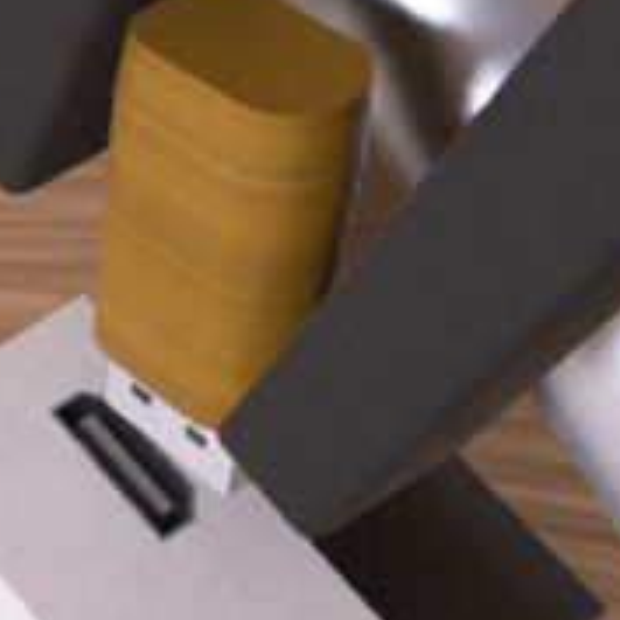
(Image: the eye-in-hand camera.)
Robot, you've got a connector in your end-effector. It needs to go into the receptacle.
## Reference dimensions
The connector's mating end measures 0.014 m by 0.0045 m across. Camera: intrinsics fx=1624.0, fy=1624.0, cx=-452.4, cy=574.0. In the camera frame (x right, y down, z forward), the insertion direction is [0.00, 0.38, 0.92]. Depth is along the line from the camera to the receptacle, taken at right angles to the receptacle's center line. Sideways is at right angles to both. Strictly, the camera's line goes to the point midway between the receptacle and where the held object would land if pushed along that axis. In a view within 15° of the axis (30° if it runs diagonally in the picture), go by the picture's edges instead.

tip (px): (184, 437)
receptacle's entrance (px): (130, 459)
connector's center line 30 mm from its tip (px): (230, 150)
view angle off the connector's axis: 42°
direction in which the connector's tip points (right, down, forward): [0.19, 0.60, 0.77]
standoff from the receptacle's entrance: 8.0 mm
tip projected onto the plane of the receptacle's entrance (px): (151, 478)
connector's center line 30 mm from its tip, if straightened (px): (347, 232)
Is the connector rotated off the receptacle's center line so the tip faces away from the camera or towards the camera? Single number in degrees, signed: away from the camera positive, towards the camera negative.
-5
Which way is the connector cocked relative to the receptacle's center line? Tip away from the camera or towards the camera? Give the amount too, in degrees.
towards, 5°
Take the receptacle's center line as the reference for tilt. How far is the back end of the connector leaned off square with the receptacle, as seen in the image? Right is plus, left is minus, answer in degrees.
-19°
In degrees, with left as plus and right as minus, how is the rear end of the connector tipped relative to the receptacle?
+19°
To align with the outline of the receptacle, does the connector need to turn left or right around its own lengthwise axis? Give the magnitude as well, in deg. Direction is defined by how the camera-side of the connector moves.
right, 2°
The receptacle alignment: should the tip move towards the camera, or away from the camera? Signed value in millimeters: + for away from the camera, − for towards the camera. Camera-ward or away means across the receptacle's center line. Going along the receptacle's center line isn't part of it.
0.4
